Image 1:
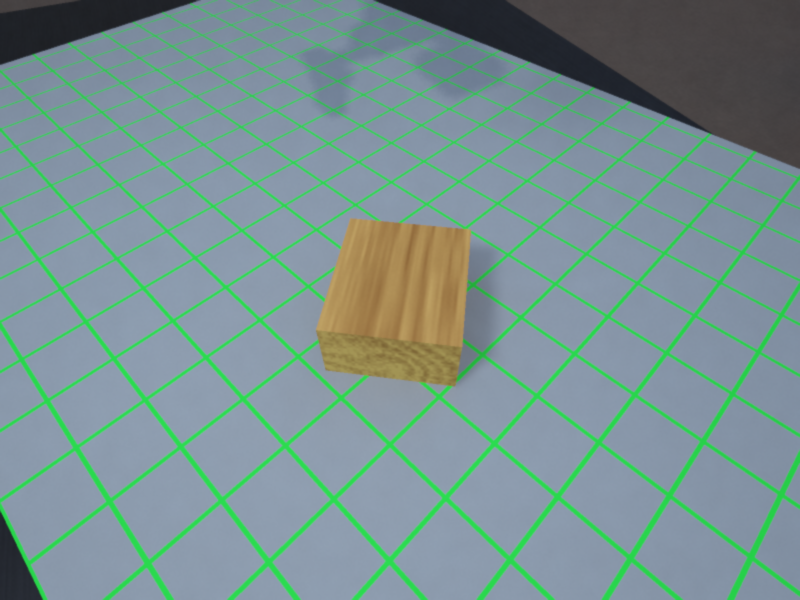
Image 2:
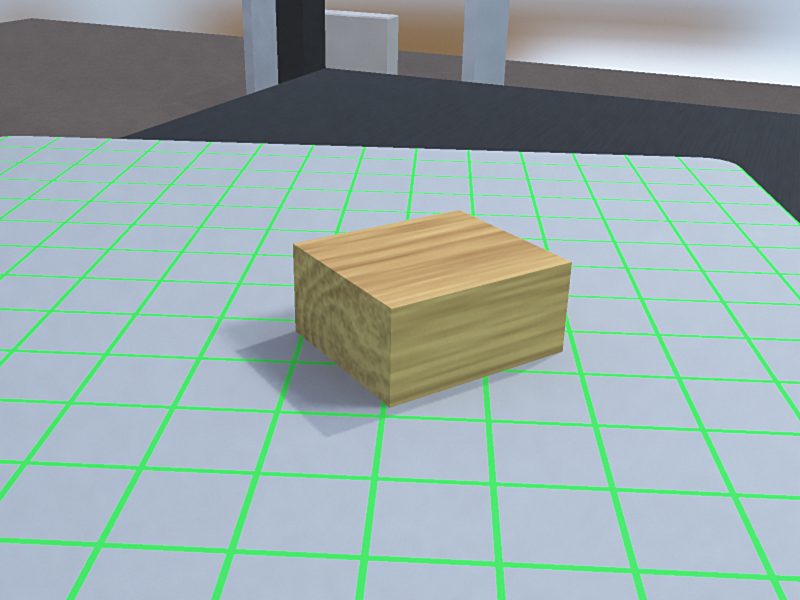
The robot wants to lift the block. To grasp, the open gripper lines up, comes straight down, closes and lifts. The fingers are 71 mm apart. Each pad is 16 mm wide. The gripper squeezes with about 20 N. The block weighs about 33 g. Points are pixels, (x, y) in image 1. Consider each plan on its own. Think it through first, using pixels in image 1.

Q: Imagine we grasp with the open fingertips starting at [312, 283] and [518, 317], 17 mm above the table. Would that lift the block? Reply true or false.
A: Way in: clear.
The fingers overlap it by 7 mm from their tips.
Width at the pads: 45 mm
Once gripped, the pads press on it head-on.
Weight: about 33 g
Center of mass: [400, 298], 4 mm horizontally from the middle of where it's gripped
The pads can hold that.
Answer: true

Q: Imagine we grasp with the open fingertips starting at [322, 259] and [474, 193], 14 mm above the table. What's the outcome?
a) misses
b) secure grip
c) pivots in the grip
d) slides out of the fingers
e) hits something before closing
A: Way in: clear.
The fingers overlap it by 10 mm from their tips.
They meet a corner or a slope.
That's too steep for friction to hold.
Answer: d

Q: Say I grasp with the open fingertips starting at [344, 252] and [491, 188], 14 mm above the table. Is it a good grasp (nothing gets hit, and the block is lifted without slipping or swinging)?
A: Way in: a finger hits the block at [350, 247].
Answer: No.
